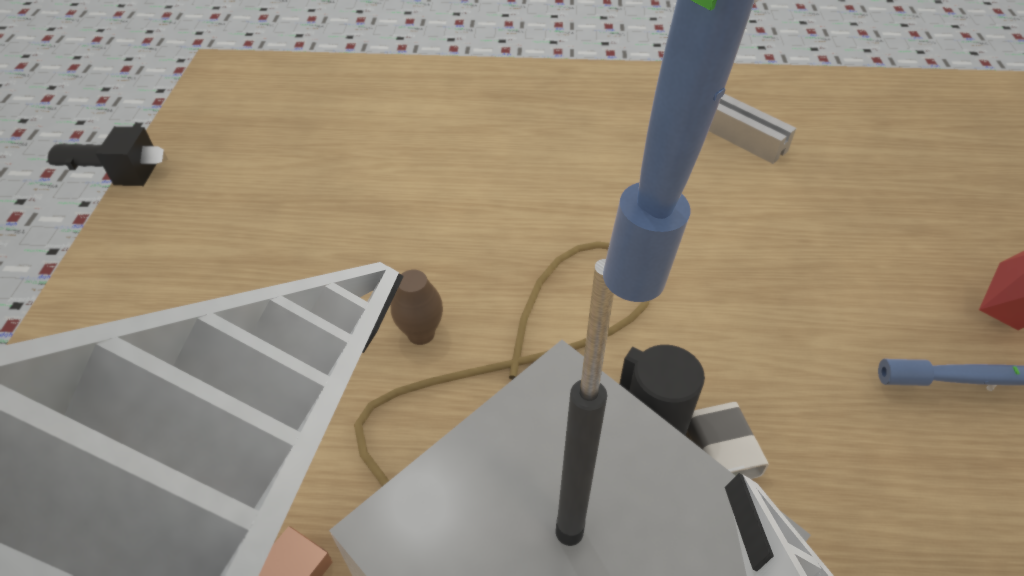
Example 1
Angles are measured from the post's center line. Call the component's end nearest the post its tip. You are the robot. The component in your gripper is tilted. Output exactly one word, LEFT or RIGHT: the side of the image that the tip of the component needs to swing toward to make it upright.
RIGHT
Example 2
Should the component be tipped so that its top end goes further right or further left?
left
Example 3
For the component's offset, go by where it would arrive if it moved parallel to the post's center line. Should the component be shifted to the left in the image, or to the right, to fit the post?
It should be shifted to the left.
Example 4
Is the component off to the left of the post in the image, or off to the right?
It's off to the right.
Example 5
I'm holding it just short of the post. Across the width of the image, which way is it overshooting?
To the right.
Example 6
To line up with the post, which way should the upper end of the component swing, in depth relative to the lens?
Away from the lens
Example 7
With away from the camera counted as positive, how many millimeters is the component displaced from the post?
-2.8 mm
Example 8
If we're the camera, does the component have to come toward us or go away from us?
away from us
